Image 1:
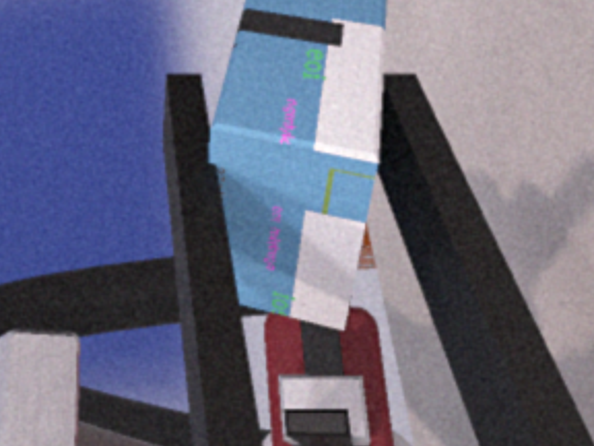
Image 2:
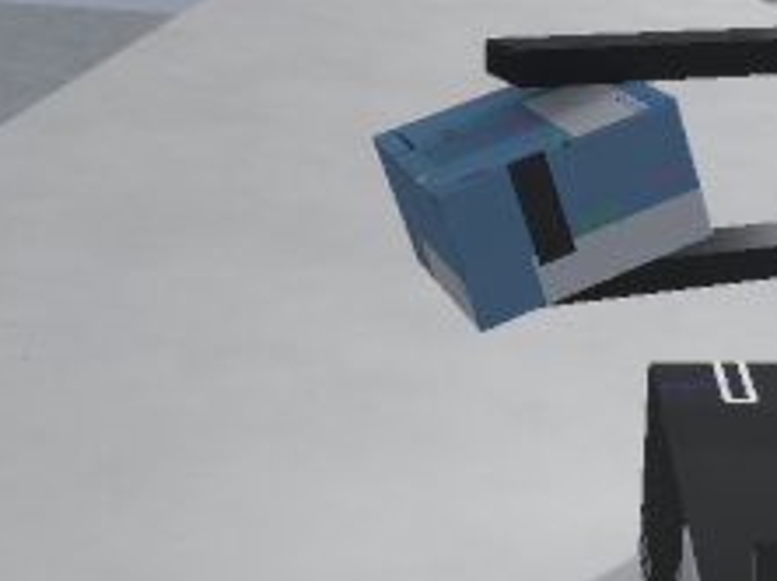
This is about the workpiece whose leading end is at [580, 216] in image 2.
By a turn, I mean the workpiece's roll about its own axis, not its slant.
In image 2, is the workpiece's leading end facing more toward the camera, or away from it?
Toward
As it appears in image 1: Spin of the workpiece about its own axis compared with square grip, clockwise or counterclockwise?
Clockwise
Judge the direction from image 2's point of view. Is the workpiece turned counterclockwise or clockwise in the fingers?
Counterclockwise
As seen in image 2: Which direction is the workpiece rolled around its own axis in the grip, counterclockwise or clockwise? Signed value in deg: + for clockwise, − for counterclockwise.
-18
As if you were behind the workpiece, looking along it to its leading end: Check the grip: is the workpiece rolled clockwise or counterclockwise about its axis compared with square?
Clockwise
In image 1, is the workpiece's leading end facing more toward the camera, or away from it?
Away
